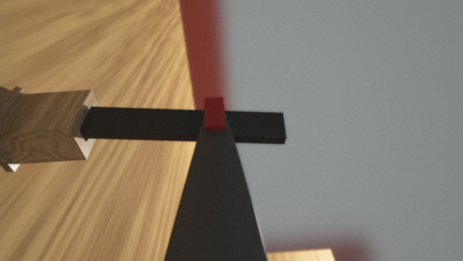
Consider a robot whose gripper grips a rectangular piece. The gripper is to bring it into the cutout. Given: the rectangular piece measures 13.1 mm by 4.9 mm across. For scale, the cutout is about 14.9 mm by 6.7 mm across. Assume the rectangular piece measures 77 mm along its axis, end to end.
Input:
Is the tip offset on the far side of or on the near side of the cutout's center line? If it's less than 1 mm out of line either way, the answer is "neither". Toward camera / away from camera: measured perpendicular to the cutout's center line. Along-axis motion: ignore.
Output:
near side

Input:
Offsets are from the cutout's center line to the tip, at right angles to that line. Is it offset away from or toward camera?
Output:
Toward

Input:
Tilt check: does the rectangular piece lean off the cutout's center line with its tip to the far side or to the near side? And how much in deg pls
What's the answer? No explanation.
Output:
1 degree to the near side

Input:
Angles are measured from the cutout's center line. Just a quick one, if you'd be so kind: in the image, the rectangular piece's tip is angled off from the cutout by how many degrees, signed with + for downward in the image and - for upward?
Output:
-6°

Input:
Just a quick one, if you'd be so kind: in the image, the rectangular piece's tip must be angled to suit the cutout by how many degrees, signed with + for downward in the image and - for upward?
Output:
+6°

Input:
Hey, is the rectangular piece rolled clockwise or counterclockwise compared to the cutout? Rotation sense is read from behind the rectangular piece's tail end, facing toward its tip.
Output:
counterclockwise

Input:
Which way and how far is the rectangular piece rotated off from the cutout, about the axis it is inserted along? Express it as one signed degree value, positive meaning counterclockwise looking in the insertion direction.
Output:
+9°

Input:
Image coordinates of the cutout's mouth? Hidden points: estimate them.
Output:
(89, 123)

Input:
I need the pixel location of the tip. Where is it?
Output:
(88, 122)

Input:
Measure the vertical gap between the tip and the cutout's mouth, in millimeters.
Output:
0.7

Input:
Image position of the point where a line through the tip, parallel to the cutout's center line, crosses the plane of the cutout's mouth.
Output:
(86, 122)
